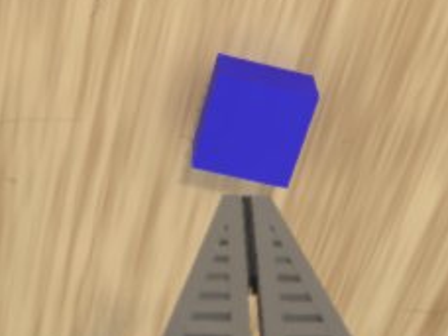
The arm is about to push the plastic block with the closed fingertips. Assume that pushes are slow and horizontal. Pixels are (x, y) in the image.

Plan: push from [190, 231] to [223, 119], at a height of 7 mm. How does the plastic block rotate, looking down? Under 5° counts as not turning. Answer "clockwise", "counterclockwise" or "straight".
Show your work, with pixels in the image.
In the image, it goes mostly up.
The center of mass is at [252, 121].
The push's line passes left of the center of mass.
Pushing up, left of the center of mass, turns it clockwise.
Answer: clockwise
